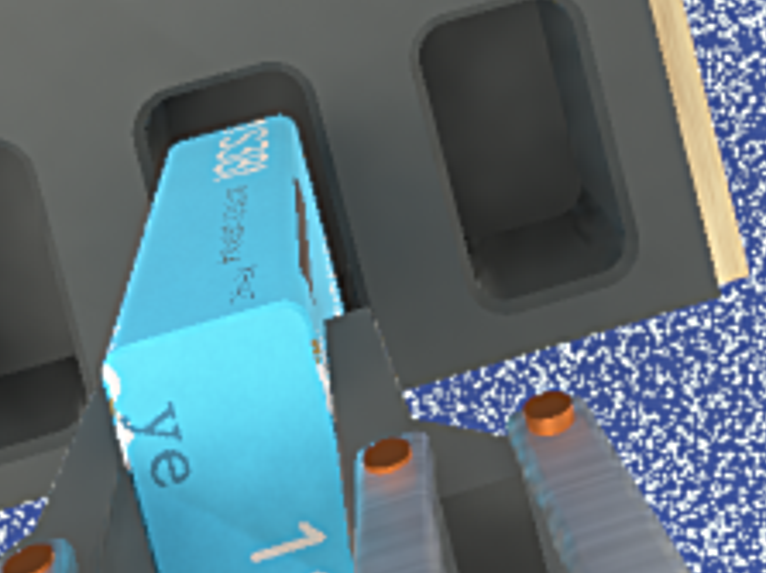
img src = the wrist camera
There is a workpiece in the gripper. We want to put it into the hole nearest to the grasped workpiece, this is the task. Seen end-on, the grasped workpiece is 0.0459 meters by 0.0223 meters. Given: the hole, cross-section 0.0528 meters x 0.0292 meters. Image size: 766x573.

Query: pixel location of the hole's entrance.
(254, 228)

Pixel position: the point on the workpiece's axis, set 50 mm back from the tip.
(258, 404)

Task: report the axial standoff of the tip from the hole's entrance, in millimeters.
6 mm

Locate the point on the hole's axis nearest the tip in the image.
(253, 241)

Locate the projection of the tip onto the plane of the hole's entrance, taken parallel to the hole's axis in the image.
(262, 241)

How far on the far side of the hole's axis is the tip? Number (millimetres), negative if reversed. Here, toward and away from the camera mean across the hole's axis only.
+2

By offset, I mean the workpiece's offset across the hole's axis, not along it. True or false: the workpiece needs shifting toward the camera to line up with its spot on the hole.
True
